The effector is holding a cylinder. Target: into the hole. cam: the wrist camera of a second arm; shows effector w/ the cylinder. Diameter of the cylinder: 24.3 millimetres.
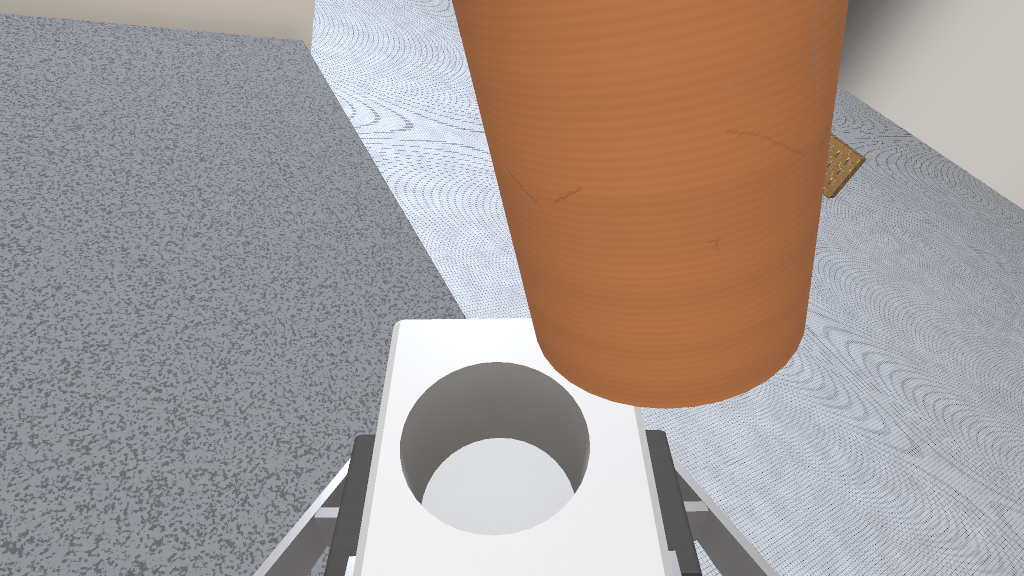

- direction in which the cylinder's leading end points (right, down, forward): [0.21, 0.77, 0.60]
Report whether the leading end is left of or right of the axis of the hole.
right
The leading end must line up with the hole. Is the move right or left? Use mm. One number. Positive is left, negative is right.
17.1
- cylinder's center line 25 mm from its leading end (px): (642, 28)
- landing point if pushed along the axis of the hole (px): (617, 468)
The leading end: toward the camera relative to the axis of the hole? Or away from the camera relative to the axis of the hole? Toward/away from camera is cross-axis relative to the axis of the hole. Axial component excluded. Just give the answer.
toward
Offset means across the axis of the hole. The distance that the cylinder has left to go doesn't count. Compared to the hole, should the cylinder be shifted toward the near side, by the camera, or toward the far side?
Toward the far side, 2.1 mm.
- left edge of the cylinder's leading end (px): (535, 314)
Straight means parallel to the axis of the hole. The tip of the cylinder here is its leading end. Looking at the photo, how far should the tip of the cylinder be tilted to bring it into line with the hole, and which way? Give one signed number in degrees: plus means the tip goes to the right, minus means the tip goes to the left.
-13°
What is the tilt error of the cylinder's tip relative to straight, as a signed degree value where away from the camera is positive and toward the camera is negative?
-7°
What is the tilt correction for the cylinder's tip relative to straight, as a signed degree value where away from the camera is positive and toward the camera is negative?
+7°
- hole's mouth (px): (495, 438)
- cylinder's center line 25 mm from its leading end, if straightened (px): (734, 40)
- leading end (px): (661, 306)
